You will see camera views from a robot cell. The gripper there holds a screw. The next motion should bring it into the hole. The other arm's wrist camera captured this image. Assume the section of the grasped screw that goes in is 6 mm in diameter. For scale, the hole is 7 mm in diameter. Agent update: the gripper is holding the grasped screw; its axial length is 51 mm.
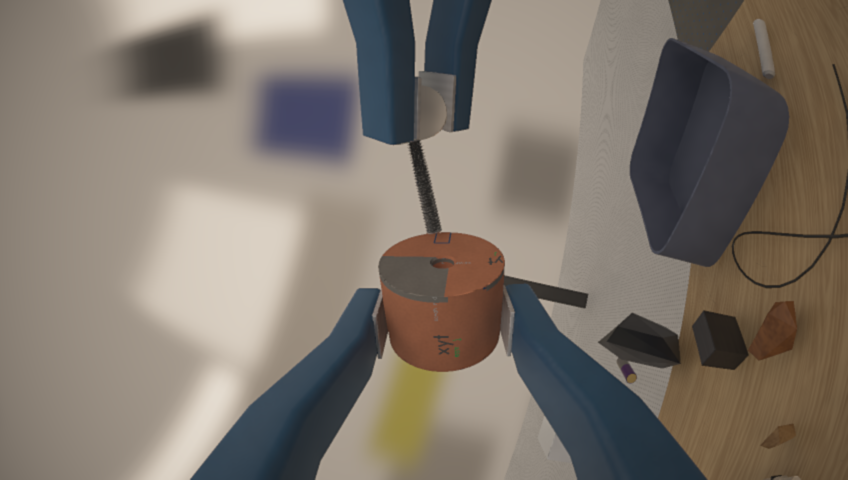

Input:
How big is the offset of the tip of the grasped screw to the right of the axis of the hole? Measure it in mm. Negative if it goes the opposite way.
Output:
-2.4
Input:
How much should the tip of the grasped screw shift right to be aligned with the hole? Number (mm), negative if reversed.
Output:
+2.4
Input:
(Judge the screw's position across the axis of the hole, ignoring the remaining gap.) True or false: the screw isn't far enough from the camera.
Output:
False
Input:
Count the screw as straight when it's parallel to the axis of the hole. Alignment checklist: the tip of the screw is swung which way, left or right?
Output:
right
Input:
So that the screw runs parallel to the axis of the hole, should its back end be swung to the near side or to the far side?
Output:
Near side
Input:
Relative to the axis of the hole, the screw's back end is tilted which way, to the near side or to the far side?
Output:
Far side
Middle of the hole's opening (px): (443, 261)
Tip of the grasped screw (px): (434, 231)
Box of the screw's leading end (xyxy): [426, 229, 442, 234]
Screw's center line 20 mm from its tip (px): (422, 177)
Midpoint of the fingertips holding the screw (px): (418, 130)
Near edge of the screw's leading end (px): (434, 234)
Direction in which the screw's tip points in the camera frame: [0.22, 0.94, 0.28]
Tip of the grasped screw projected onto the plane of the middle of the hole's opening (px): (434, 238)
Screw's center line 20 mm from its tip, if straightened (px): (431, 178)
